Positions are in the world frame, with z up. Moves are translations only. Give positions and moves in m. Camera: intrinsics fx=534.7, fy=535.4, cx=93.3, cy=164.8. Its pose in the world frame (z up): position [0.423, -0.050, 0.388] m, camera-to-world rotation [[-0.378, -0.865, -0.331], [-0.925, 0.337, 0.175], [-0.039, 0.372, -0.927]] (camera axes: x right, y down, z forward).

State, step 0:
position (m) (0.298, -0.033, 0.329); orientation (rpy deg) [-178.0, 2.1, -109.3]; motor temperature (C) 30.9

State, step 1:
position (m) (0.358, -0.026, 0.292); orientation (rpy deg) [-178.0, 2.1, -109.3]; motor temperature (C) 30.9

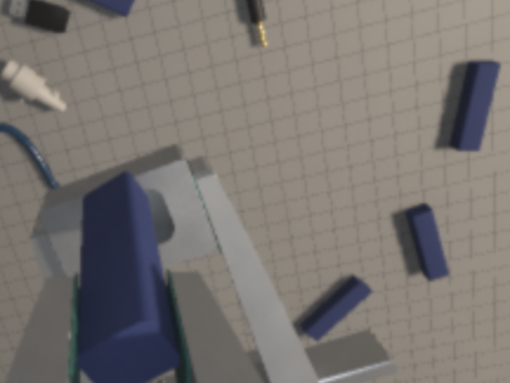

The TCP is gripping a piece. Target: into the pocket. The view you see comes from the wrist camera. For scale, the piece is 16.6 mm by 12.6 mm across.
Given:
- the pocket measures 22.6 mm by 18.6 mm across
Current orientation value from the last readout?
[-178.0, 2.1, -109.3]
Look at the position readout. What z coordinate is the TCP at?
0.292
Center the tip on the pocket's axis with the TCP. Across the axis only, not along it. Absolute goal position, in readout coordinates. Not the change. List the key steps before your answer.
Now at (0.358, -0.026, 0.292)
Move by (-0.010, -0.002, 0.001)
x: 0.358 - 0.010 = 0.348
y: -0.026 - 0.002 = -0.028
z: 0.292 + 0.001 = 0.293
Final answer: (0.348, -0.028, 0.293)
